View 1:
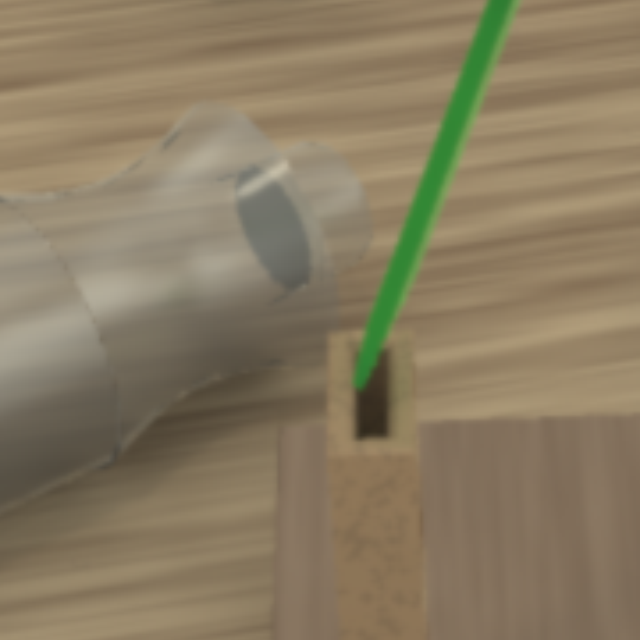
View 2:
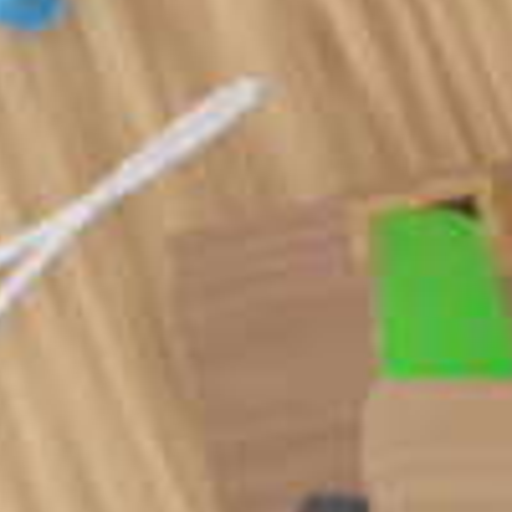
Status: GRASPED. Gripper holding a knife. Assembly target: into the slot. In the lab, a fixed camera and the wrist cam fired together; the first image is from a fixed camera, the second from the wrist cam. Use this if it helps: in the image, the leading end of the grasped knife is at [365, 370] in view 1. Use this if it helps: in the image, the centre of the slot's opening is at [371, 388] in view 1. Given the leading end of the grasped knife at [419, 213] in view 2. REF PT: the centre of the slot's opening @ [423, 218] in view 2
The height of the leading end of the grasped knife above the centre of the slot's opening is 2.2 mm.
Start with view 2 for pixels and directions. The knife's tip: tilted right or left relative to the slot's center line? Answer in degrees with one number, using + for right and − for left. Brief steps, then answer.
Tip at [419, 213]
50 mm back along its center line: [441, 332]
If it were straight, that would be at [319, 165]
The difference has a component of 115.9 px right
At about 10.11 px/mm, that's 115.9 / 10.11 = 11.5 mm
Its tail end leans asin(11.5 / 50) = 13° that way, so its tip points left
=> -13

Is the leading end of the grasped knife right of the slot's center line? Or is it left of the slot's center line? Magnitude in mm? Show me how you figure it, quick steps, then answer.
Tip at [419, 213], slot at [423, 218]
Gap along the axis ≈ 2.2 mm
Pushed straight in, it lands at [422, 214]
Its miss has a component of 0.8 px left
Scale that way ≈ 7.78 px/mm
Offset = 0.8 / 7.78 = 0.1 mm
=> 0.1 mm left

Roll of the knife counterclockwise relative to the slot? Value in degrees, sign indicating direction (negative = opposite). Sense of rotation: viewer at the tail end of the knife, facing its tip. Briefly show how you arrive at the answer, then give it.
Across its tip, its midline runs from [388, 212] to [449, 213]
Matched to the slot, that would run from [389, 219] to [449, 206]
So it's rolled about 14° clockwise
=> -14

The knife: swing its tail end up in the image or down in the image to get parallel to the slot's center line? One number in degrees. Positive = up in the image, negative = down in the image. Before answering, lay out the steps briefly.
Tip at [419, 213]
50 mm back along its center line: [441, 332]
If it were straight, that would be at [319, 165]
The difference has a component of 163.9 px down in the image
At about 10.36 px/mm, that's 163.9 / 10.36 = 15.8 mm
Its tail end leans asin(15.8 / 50) = 18° that way, so its tip points up in the image
=> 18
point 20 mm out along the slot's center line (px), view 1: [360, 216]
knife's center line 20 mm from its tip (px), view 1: [433, 188]
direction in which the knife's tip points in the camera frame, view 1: [-0.33, 0.81, 0.48]
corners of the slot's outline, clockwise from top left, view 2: [368, 216], [473, 193], [479, 219], [373, 242]
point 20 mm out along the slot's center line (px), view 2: [390, 202]
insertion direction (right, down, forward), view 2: [0.09, 0.13, 0.99]
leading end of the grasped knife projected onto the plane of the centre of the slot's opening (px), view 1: [366, 388]

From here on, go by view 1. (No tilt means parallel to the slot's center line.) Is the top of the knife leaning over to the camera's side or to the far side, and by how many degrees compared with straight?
To the far side, 9 degrees.

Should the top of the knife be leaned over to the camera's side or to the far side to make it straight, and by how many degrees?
To the camera's side, 9 degrees.
